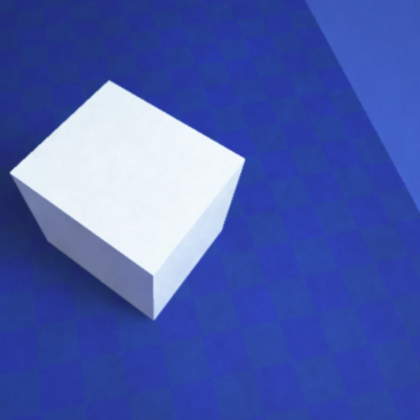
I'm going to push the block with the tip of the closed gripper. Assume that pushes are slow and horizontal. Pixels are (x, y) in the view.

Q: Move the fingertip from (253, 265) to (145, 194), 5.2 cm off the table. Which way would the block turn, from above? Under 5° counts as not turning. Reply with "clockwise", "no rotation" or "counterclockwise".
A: no rotation
